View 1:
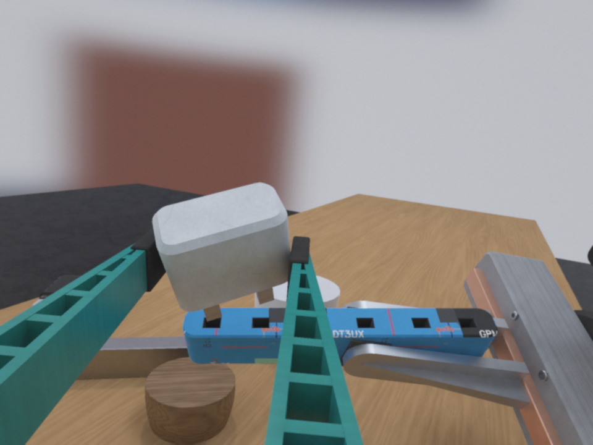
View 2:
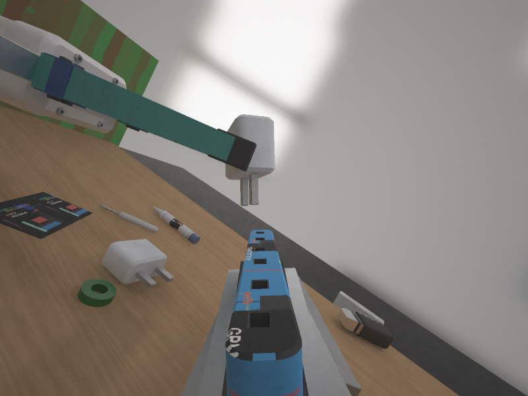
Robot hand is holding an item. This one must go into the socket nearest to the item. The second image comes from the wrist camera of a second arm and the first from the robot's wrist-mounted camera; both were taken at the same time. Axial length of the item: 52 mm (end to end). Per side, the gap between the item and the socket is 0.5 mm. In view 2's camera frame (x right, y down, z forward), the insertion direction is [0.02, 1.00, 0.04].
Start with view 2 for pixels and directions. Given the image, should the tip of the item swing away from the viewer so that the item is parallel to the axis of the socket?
yes
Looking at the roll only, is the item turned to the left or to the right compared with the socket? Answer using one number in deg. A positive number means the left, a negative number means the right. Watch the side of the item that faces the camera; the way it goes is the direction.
-18
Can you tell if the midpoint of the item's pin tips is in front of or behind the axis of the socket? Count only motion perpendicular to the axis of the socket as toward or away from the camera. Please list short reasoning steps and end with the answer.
View 2: tip at (248, 205), socket at (260, 235)
View 1: tip at (240, 307), socket at (236, 322)
Let g be the gap along the axis, d the offset away from view 2's camera, and s the offset to the right in view 2
s ≈ -6.8 mm
In view 2 it looks 19.5 mm out along the axis: 0.98 g + 0.19 d = 19.5
In view 1 it looks 2.1 mm across the axis (right is positive): -0.99 d + 0.12 s = 2.1
Solving: g = 20.5 mm, d = -2.9 mm
Answer: in front
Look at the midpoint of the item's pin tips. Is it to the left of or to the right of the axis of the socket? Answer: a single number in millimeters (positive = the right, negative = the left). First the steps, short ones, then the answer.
Tip at (248, 205), socket at (260, 235)
Gap along the axis ≈ 20.4 mm
Pushed straight in, it lands at (249, 236)
Its miss has a component of 10.4 px to the left
Scale that way ≈ 1.52 px/mm
Offset = 10.4 / 1.52 = 6.8 mm
Answer: -6.8
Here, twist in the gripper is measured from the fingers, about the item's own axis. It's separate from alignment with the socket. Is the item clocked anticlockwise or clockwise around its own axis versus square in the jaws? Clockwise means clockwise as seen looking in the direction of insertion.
anticlockwise
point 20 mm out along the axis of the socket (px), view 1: (234, 295)
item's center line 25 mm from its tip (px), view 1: (230, 266)
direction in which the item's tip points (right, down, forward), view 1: [0.05, 0.74, 0.67]
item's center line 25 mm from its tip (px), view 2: (248, 167)
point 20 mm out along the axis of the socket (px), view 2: (259, 205)
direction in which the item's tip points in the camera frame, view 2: [0.02, 1.00, -0.05]
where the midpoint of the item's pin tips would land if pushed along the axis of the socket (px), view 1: (242, 335)
